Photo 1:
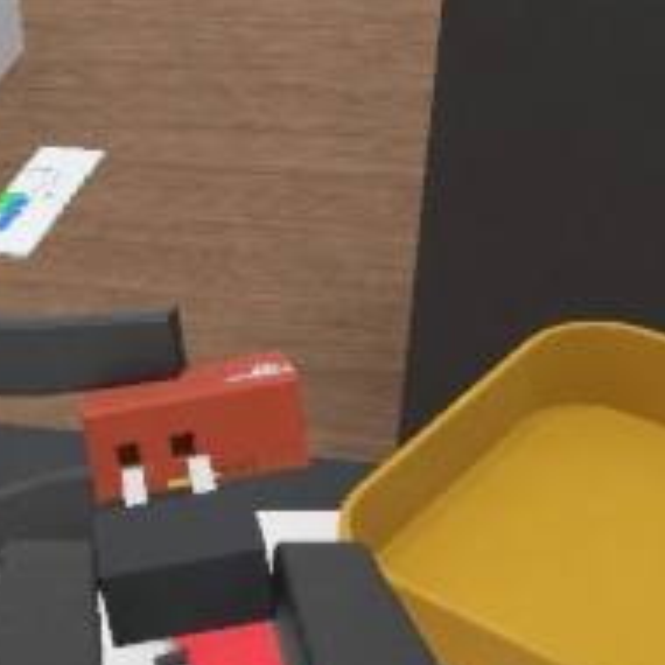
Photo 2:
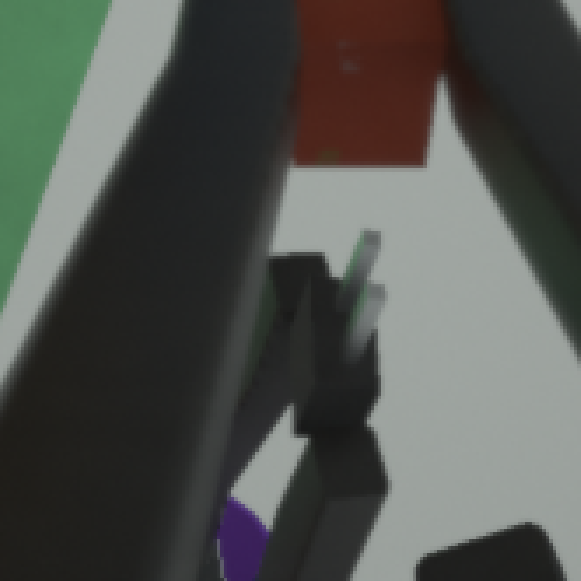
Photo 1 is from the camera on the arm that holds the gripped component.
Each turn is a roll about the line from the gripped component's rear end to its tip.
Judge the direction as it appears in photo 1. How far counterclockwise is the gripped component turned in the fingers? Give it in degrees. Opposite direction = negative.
12
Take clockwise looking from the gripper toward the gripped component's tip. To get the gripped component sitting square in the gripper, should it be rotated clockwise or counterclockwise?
Clockwise
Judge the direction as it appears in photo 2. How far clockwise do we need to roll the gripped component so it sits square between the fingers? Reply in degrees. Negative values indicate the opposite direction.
-12
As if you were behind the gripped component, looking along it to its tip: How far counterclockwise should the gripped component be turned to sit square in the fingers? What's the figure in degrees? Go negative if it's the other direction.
-12
